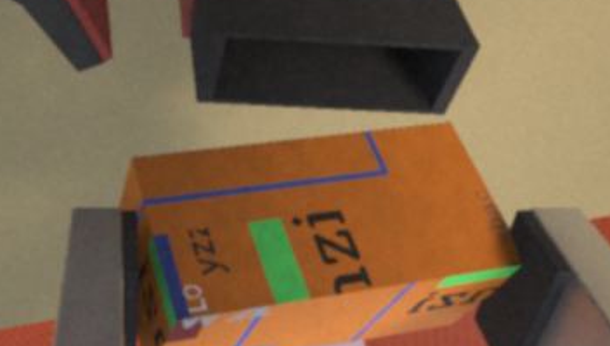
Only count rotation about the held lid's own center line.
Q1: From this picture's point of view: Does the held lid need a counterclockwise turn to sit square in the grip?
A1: Yes

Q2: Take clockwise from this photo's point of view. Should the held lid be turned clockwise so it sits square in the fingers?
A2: No

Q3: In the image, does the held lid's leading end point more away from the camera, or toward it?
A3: Away

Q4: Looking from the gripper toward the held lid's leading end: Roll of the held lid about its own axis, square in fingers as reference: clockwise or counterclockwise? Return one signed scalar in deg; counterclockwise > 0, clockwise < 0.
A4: -7

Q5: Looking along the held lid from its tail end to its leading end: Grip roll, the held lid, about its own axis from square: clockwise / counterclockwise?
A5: Clockwise
